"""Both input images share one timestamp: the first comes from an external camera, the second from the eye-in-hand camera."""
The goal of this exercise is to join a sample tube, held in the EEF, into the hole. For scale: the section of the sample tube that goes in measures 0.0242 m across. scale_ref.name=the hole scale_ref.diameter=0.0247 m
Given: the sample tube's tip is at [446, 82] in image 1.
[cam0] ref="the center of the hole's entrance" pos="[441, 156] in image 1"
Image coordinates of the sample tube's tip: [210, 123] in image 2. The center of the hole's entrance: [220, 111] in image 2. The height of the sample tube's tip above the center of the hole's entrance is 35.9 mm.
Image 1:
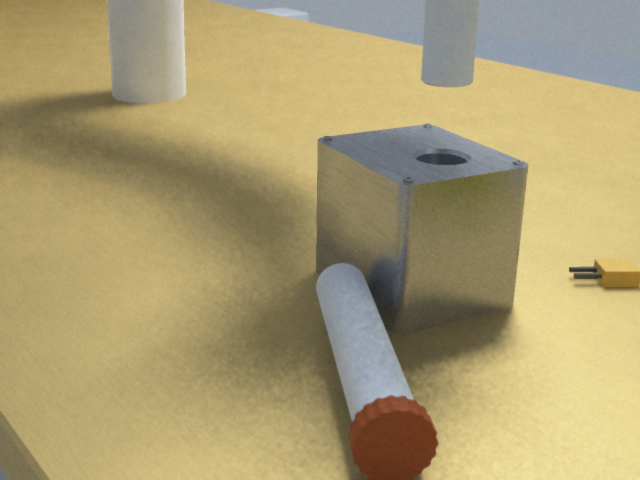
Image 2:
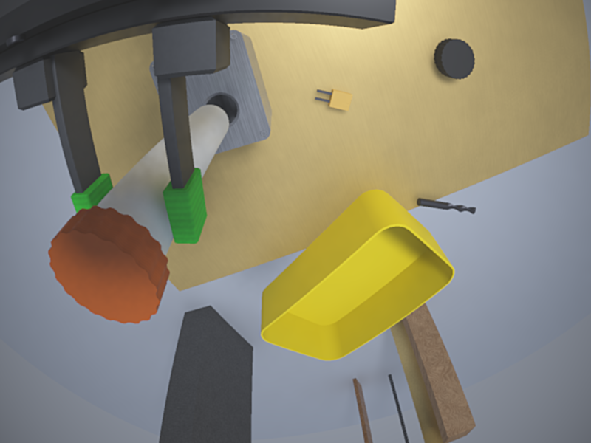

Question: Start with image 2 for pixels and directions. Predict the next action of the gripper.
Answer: It's lined up and straight, so push it straight in.
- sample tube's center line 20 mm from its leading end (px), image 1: [449, 39]
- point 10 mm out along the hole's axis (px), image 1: [442, 136]
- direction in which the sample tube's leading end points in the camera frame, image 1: [-0.02, 0.93, 0.38]
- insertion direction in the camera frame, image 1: [-0.02, 0.93, 0.38]
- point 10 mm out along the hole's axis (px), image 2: [217, 114]
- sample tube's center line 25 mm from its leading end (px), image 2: [200, 135]
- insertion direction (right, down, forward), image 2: [-0.06, -0.56, 0.82]
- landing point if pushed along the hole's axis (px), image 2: [220, 111]
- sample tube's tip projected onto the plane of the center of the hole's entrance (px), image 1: [441, 156]
